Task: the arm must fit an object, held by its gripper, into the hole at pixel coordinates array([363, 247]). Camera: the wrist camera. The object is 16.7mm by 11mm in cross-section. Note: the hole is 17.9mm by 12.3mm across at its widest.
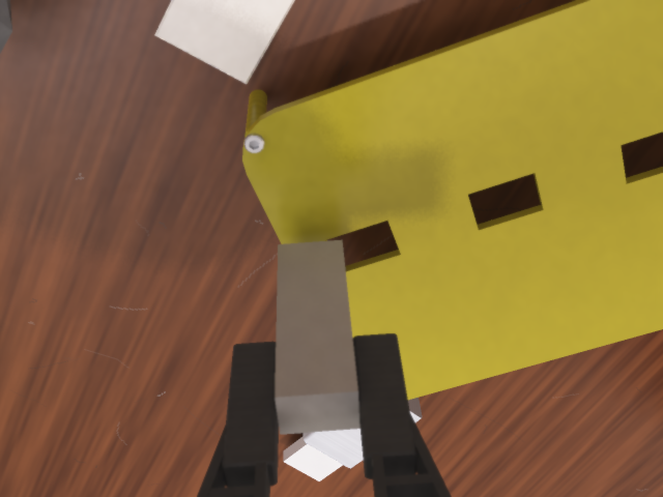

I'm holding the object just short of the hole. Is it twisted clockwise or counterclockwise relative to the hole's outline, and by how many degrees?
Clockwise, 16.8 degrees.

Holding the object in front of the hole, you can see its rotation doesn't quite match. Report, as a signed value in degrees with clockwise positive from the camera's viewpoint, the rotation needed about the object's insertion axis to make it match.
-16.8 degrees

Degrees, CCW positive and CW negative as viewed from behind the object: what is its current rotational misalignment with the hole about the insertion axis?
-16.8°

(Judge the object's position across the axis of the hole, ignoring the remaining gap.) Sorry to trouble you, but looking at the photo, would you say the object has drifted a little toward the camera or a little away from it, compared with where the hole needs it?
toward

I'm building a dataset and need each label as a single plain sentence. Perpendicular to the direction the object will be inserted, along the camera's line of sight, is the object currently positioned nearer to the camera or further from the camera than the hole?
It is positioned nearer to the camera.

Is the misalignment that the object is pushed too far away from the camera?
No

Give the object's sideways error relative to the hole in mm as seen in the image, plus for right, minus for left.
-14.1 mm

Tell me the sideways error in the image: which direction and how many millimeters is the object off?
Left, 14.1 mm

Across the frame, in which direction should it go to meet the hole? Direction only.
right
